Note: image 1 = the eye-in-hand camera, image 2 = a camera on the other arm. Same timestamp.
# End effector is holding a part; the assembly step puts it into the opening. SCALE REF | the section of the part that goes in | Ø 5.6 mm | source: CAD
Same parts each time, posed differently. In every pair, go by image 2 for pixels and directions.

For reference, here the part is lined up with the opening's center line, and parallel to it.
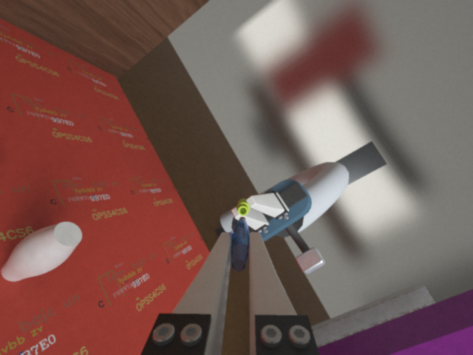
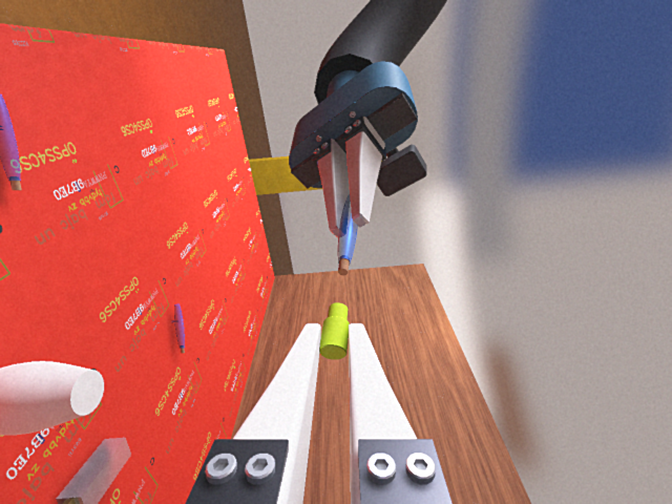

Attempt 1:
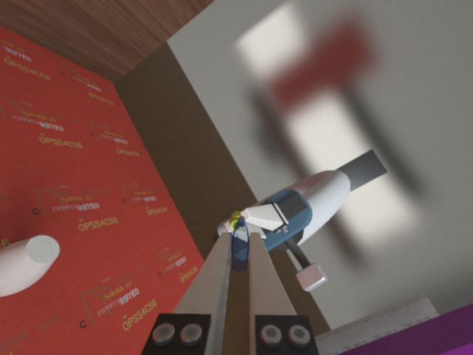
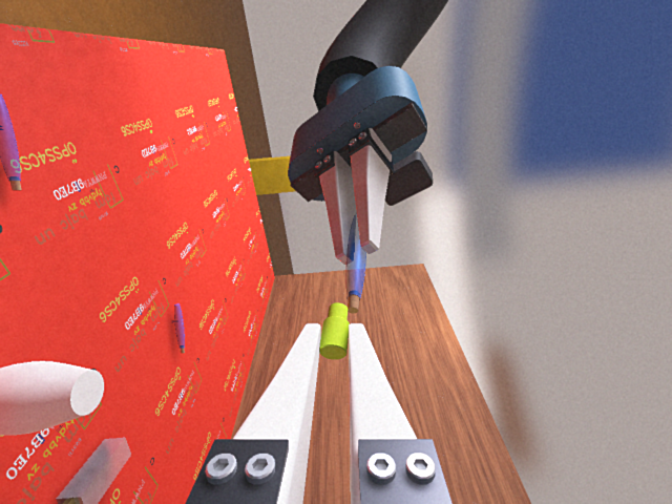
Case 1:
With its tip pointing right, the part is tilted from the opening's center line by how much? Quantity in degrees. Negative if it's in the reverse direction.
1

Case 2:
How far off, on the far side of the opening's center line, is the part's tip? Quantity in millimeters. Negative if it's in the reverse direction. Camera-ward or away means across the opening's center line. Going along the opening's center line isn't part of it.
2
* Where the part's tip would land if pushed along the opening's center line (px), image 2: (352, 312)

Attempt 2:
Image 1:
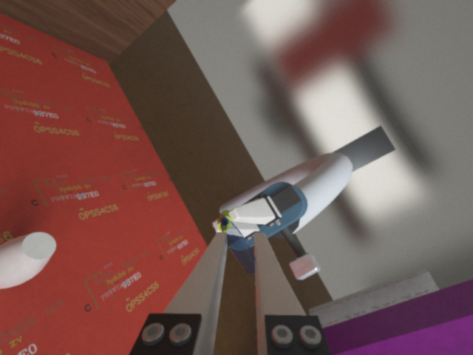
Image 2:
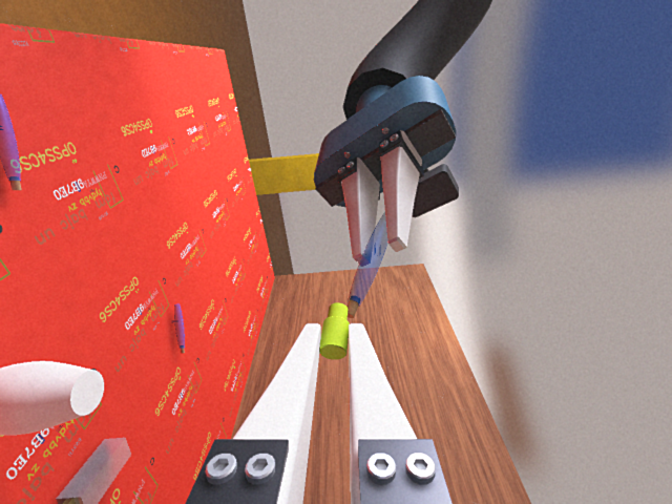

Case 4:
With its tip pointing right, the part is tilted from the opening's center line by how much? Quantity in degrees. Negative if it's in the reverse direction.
-15

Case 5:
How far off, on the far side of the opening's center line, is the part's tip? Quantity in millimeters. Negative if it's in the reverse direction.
7
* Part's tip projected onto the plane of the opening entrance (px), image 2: (348, 319)

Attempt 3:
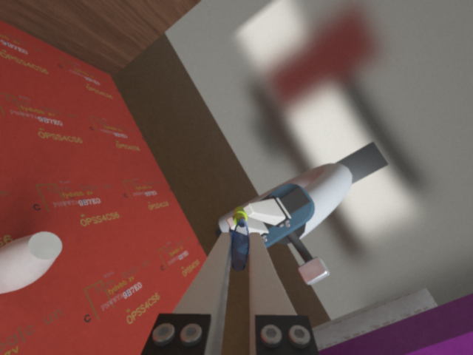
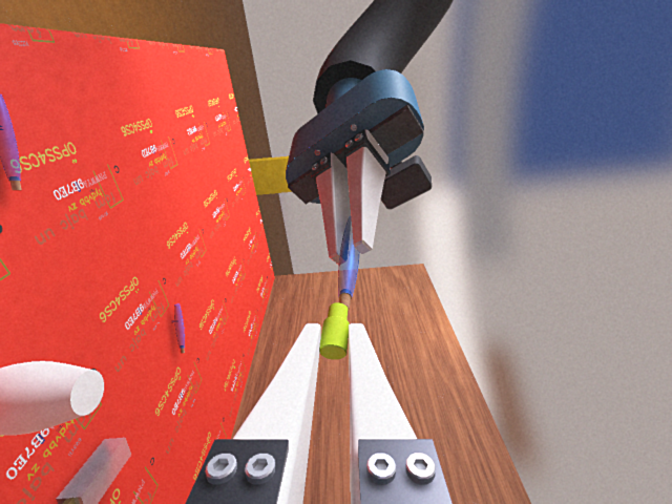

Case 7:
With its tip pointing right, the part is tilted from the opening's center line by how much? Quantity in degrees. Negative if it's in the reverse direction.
0

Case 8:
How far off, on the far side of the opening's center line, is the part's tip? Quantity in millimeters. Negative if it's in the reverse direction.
0
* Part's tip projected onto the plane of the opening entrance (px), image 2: (343, 309)
